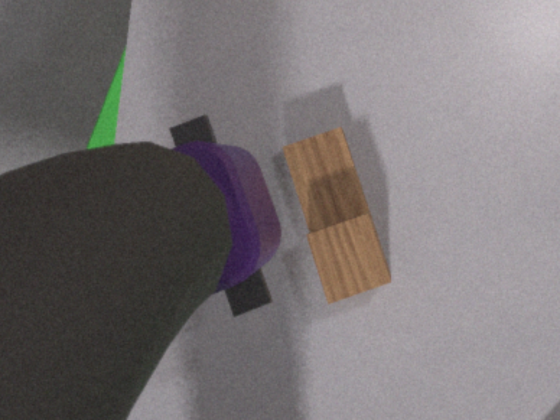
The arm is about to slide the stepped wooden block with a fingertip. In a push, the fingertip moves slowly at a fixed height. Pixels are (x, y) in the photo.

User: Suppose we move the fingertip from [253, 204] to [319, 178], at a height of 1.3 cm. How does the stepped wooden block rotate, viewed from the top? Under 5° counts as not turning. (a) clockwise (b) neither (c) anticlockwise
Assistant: a
